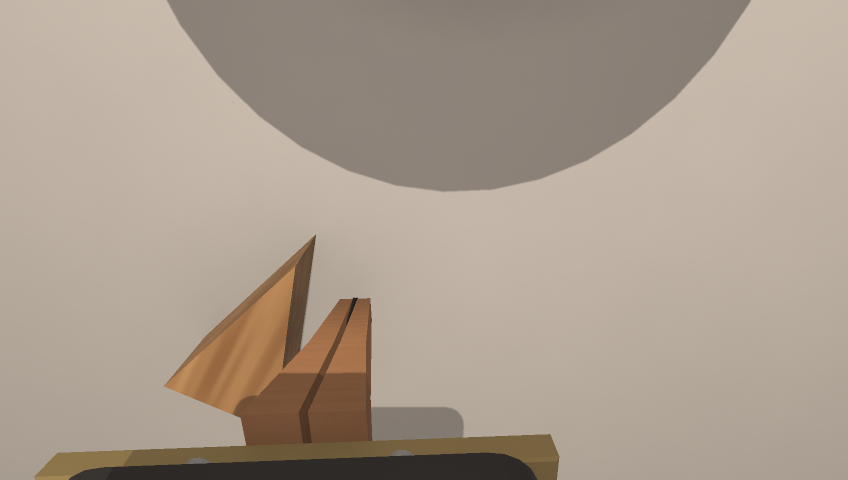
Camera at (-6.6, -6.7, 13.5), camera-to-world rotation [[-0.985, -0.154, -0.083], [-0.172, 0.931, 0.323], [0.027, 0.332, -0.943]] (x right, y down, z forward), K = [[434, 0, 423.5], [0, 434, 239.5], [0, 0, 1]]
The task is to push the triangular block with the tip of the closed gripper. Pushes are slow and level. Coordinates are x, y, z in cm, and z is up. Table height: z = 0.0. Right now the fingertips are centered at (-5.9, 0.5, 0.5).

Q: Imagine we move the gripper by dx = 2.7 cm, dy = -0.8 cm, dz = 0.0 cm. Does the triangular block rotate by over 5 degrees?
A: Yes.

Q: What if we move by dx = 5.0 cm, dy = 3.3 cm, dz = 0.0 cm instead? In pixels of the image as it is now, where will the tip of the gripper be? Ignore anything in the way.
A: (201, 370)

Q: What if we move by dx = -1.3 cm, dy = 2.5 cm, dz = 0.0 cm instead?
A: (383, 375)

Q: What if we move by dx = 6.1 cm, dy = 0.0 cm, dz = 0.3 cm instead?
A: (164, 284)

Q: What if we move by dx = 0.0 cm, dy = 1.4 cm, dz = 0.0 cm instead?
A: (351, 342)
